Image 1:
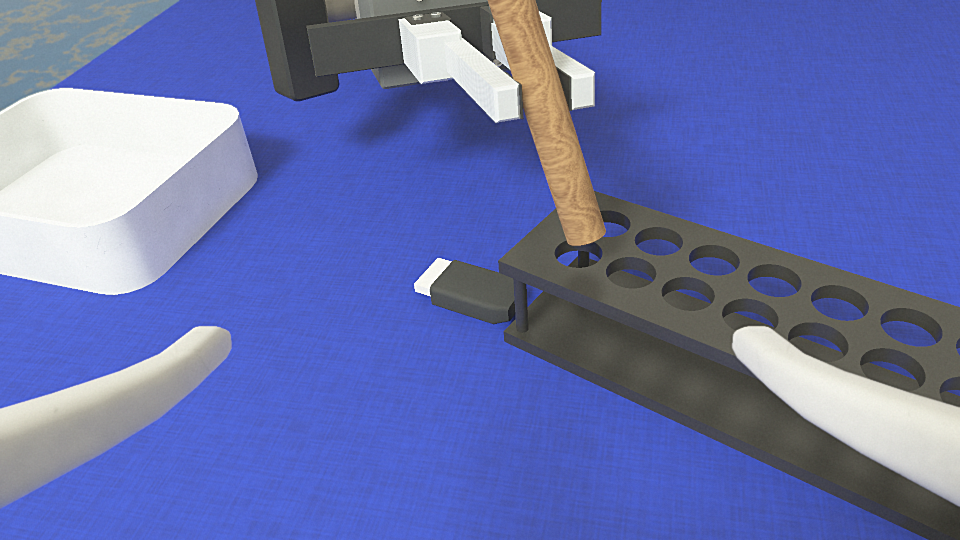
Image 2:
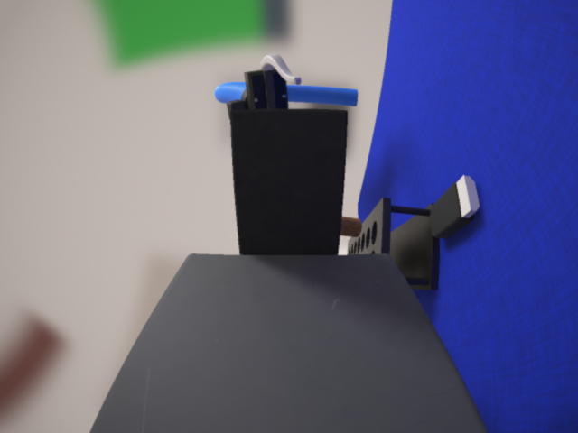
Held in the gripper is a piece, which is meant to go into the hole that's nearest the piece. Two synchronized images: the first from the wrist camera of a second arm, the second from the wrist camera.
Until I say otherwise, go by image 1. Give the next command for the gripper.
Swing the piece's rear end 17° right and 14° to the near side, pivoting on its leading end. Shift the piece 2.8 mm left and 6.0 mm to the far side. Then slide it straight in.
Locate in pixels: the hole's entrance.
(578, 252)
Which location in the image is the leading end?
(586, 236)
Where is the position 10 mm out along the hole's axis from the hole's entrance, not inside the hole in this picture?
(578, 231)
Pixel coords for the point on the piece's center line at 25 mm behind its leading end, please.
(566, 171)
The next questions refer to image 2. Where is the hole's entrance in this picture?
(374, 232)
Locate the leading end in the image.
(356, 227)
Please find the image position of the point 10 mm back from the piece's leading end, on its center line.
(345, 226)
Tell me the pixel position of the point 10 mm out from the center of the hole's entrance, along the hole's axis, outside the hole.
(360, 231)
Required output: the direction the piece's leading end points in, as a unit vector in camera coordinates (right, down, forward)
[0.96, 0.13, 0.25]
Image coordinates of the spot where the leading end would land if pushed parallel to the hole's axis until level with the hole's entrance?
(372, 229)
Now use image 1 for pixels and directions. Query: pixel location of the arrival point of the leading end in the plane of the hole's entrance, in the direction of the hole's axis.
(586, 263)
